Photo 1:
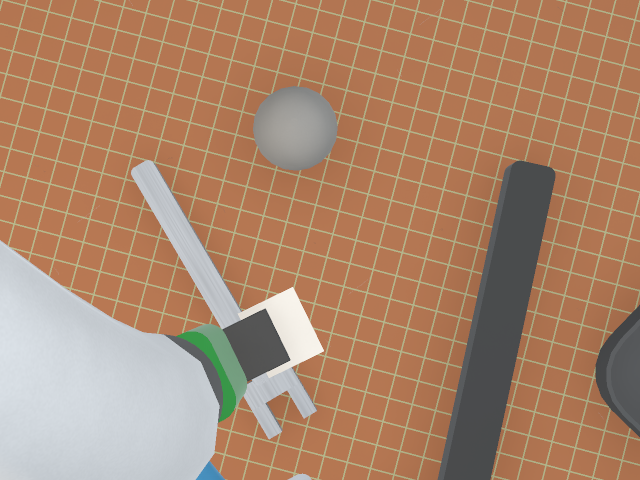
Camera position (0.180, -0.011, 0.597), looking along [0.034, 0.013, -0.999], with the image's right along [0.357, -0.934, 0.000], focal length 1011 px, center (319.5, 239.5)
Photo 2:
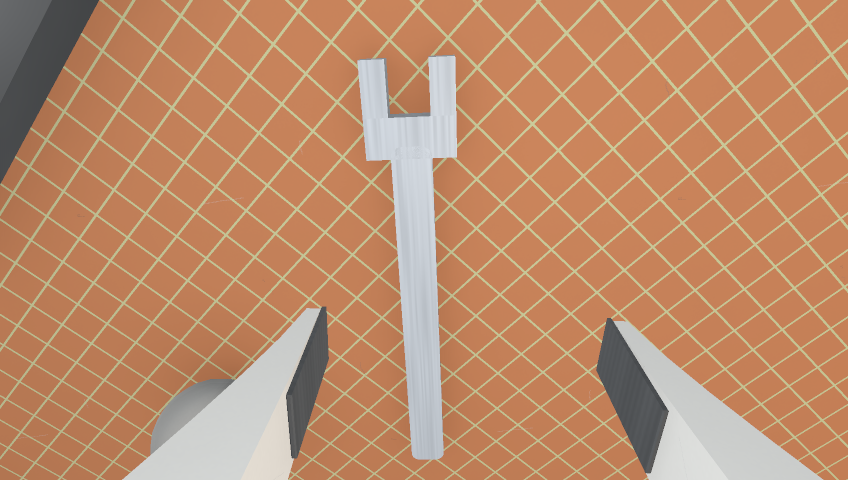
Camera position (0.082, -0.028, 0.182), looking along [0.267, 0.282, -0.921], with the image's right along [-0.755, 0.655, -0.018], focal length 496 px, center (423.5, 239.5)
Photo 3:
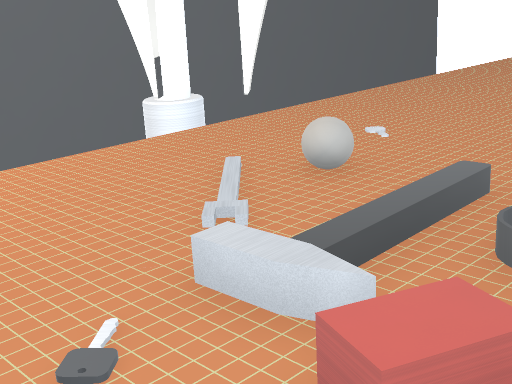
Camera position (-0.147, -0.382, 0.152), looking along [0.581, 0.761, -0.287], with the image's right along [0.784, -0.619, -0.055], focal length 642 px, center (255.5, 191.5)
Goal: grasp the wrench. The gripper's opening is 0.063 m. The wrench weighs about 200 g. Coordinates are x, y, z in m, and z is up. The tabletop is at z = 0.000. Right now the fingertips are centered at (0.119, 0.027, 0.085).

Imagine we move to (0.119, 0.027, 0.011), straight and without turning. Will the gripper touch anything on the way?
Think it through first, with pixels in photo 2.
Path of the gripper's tip: (464, 338) to (452, 223)
Height above the table: 0.085 m to 0.011 m
Nothing is in the way.
Answer: No.
